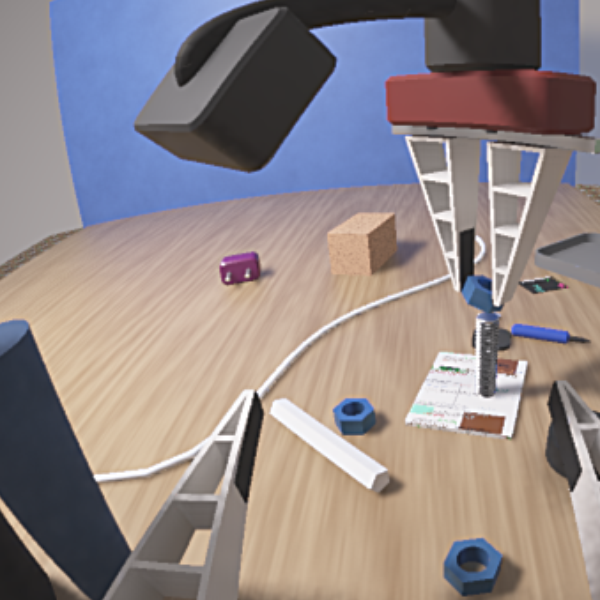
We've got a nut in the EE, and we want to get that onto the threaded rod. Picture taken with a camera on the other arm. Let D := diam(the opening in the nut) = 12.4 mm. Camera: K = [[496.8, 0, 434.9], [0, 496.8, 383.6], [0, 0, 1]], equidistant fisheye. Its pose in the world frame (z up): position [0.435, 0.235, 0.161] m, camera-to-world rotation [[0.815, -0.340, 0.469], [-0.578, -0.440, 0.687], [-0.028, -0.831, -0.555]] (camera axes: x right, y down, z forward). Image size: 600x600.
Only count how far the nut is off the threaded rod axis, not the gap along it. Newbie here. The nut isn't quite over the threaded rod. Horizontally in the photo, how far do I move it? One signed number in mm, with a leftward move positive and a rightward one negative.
-3.7 mm
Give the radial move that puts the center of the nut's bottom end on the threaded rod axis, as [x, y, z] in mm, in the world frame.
[1.4, -4.0, 0.0]
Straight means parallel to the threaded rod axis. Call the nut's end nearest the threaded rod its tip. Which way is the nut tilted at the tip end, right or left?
Left
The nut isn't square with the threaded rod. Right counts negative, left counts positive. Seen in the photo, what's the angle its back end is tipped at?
-21°
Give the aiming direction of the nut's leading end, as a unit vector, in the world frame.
[-0.27, 0.25, -0.93]
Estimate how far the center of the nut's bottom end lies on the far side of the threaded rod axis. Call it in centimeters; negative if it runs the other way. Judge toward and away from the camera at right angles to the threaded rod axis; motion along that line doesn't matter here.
+0.21
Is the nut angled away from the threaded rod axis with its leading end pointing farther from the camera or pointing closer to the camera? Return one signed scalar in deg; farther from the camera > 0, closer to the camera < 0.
+1
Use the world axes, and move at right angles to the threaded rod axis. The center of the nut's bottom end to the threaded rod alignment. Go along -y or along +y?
-y
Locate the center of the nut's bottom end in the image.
[481, 302]
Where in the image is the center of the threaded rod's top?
[488, 316]
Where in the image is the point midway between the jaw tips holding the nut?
[482, 294]
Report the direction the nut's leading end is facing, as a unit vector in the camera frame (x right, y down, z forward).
[-0.34, 0.75, 0.56]
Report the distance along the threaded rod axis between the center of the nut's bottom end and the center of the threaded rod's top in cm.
0.70 cm
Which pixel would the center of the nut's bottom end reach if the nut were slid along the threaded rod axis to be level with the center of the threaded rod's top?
[480, 314]
